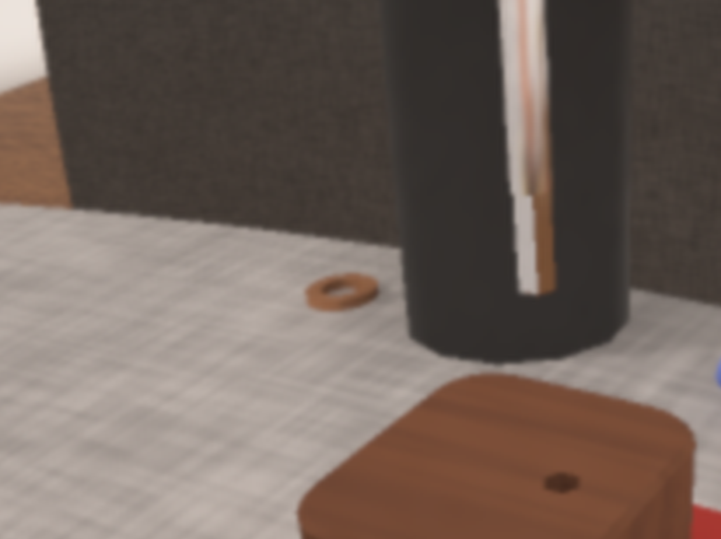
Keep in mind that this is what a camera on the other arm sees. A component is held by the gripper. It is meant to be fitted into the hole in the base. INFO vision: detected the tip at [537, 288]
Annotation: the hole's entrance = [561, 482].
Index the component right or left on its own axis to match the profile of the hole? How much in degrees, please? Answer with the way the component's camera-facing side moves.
Hard to tell from this view: somewhere between 28° left and 12° right. I'd look again from closer, or from another side.
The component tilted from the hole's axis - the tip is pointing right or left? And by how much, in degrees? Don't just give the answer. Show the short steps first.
Tip at [537, 288]
20 mm back along its center line: [526, 84]
If it were straight, that would be at [531, 85]
The difference has a component of 5.2 px left
At about 11.39 px/mm, that's 5.2 / 11.39 = 0.5 mm
Its top leans asin(0.5 / 20) = 1° that way, so its tip points right
So: right, 1°
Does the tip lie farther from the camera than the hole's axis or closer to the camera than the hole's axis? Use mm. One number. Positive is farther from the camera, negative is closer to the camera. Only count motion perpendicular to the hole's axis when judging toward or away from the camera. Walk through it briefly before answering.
Tip at [537, 288], hole at [561, 482]
Gap along the axis ≈ 20.4 mm
Pushed straight in, it lands at [543, 469]
Its miss has a component of 13.5 px farther from the camera
Scale that way ≈ 5.08 px/mm
Offset = 13.5 / 5.08 = 2.7 mm
So: +2.7
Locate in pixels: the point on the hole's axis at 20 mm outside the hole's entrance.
[557, 302]
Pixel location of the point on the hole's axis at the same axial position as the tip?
[556, 298]
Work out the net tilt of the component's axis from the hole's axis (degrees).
2°
